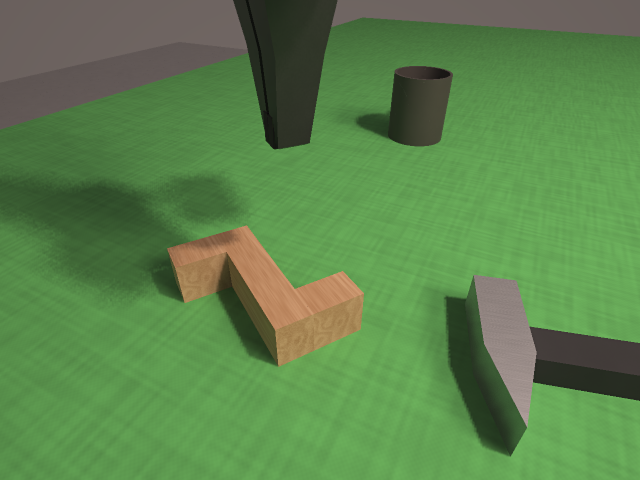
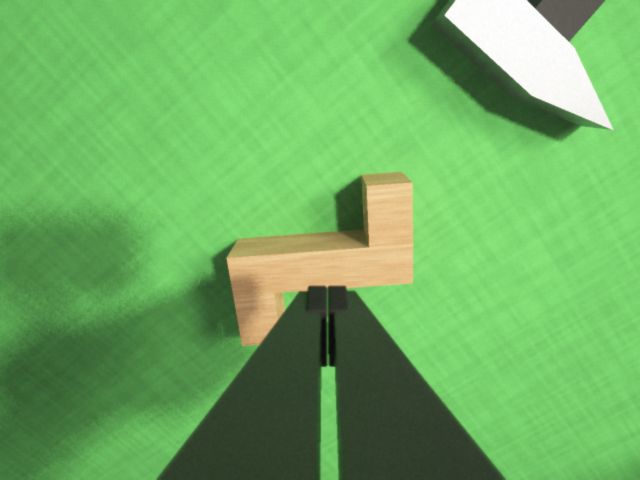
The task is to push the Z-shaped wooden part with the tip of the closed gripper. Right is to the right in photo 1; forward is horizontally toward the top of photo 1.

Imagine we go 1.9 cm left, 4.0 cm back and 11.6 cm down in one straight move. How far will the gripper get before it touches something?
About 9.0 cm
